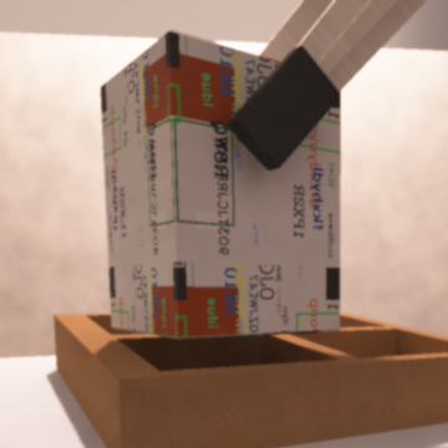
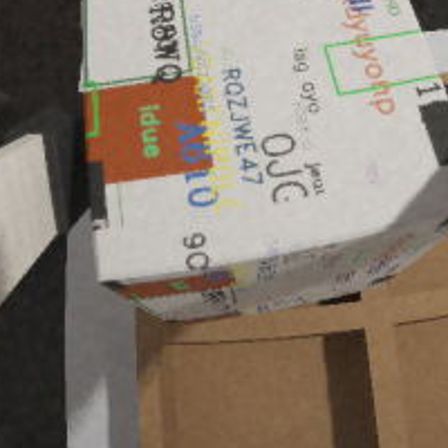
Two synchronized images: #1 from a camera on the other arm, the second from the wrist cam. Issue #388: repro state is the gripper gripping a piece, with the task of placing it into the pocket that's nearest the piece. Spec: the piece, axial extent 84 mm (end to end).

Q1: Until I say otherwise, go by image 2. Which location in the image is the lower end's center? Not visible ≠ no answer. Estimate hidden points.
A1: (258, 212)
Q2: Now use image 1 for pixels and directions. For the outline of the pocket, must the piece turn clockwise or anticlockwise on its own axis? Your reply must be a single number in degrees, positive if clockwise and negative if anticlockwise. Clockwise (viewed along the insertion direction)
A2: 7
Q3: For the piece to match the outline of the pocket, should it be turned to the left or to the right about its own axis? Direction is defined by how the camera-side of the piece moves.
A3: Left
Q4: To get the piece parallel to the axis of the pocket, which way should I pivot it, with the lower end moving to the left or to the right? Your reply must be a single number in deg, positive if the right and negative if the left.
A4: -2
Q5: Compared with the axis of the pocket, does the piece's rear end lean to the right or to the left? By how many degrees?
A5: 2° left
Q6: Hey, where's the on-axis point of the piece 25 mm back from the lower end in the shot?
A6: (222, 259)
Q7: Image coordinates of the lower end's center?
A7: (223, 330)
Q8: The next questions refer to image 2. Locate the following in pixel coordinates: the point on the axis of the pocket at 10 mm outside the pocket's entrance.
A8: (247, 206)
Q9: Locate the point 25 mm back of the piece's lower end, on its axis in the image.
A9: (259, 186)
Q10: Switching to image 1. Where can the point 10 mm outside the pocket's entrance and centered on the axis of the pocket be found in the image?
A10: (223, 320)
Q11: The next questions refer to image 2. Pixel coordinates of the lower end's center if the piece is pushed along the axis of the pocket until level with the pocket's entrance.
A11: (260, 218)
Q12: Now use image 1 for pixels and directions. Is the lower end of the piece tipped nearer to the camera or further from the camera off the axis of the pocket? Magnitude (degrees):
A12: 5° nearer
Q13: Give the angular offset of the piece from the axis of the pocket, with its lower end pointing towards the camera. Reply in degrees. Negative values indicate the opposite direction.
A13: 5
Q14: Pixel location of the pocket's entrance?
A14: (223, 348)
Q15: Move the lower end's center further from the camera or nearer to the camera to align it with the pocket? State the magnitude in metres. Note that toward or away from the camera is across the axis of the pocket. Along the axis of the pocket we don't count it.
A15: 0.003 m nearer
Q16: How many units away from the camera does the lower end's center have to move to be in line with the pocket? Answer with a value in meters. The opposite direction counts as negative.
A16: -0.003
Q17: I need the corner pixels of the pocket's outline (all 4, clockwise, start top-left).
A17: (115, 338), (266, 333), (340, 359), (159, 371)
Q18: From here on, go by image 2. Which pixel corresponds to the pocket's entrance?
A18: (250, 215)
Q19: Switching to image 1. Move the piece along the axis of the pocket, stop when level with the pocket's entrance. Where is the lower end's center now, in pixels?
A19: (223, 347)
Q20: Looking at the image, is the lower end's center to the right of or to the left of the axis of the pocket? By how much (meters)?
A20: 0.000 m
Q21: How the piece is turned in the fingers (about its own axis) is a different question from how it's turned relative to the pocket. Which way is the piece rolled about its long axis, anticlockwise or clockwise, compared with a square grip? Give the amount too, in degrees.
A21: 12° anticlockwise
